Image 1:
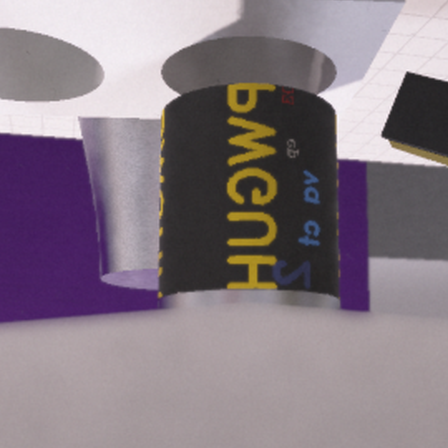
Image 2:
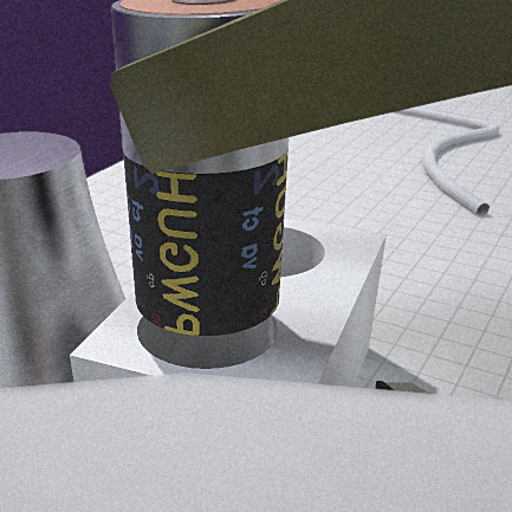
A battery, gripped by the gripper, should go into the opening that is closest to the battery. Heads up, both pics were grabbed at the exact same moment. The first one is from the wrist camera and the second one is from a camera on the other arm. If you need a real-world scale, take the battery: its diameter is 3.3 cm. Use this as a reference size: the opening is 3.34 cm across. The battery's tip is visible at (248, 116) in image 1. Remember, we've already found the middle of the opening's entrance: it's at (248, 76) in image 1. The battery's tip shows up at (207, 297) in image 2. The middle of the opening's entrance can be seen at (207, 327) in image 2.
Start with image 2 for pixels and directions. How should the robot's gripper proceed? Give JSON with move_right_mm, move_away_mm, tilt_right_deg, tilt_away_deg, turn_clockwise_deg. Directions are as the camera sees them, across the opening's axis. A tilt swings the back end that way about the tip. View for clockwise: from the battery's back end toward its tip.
{"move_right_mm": -0.1, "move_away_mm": 0.1, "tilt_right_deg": 0, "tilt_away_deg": 0, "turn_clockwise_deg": 0}
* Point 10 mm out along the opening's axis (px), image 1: (248, 126)
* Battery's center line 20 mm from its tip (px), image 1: (248, 219)
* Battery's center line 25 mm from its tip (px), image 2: (206, 194)
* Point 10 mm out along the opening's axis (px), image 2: (206, 290)
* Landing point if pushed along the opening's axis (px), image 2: (207, 327)
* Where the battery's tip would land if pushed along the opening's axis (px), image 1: (248, 75)
